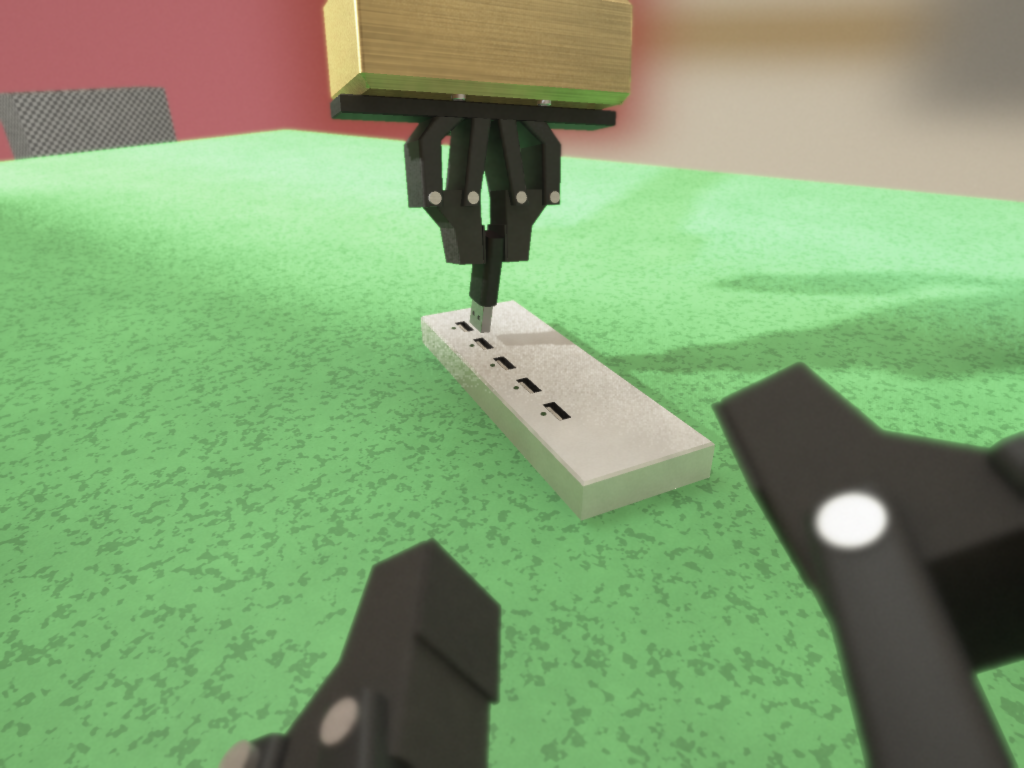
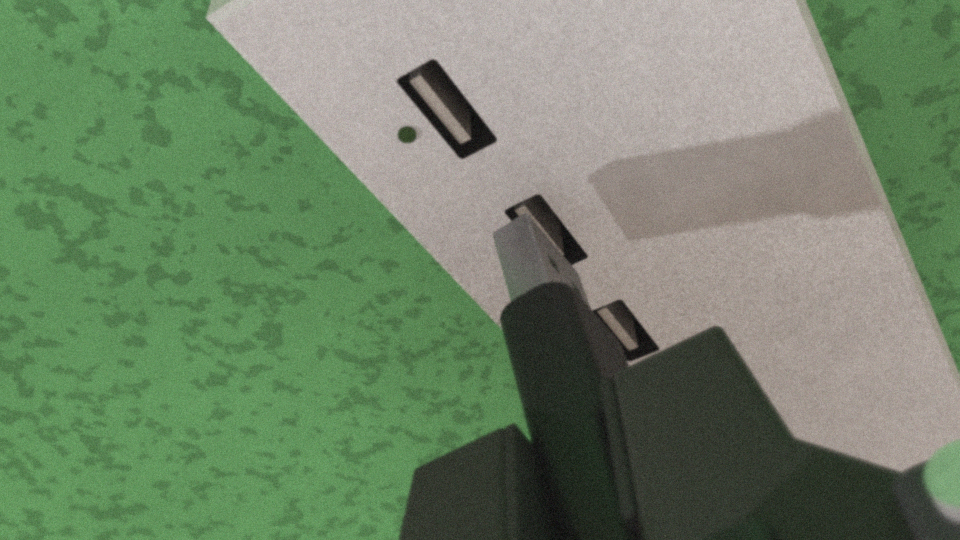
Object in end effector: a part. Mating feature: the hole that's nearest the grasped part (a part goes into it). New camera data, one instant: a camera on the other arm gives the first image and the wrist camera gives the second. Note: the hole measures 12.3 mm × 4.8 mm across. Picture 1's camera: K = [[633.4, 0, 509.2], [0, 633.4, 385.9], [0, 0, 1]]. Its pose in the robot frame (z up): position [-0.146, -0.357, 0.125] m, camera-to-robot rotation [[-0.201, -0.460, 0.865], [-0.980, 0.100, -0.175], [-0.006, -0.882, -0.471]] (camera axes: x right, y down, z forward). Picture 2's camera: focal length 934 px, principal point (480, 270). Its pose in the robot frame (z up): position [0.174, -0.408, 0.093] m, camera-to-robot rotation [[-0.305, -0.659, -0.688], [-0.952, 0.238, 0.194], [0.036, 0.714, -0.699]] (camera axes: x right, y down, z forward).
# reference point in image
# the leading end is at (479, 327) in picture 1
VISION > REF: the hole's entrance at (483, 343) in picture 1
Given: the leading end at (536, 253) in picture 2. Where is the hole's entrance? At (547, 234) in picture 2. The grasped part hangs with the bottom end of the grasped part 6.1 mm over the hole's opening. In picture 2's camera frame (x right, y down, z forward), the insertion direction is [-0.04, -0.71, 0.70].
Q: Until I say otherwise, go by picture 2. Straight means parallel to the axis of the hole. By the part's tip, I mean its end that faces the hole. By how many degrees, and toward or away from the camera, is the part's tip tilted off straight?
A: 2.0 degrees, away from the camera.
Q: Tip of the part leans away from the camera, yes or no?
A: Yes
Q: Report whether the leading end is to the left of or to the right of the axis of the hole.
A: left
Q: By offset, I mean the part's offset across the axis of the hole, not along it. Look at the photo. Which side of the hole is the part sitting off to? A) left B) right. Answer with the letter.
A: A
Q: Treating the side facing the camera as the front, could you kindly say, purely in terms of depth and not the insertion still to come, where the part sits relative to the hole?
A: In front of it
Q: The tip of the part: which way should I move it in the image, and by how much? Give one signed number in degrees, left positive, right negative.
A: -7.9°
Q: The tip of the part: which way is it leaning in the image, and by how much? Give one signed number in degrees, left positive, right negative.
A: 7.9°
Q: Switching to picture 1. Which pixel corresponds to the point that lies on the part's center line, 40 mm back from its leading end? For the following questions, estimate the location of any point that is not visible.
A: (490, 234)
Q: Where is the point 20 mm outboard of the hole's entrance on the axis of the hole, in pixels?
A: (482, 299)
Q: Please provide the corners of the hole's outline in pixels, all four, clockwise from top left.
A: (472, 339), (482, 337), (494, 348), (483, 350)
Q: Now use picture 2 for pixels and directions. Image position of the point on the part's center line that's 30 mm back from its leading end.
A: (608, 477)
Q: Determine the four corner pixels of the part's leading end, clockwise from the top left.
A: (490, 232), (525, 210), (578, 273), (545, 292)
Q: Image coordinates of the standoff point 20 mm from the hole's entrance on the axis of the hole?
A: (564, 368)
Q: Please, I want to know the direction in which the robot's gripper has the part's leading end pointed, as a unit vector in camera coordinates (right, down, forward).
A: [-0.17, -0.67, 0.73]
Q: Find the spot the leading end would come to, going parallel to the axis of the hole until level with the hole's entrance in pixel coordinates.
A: (532, 216)
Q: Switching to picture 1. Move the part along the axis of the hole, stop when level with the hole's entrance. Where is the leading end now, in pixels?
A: (479, 340)
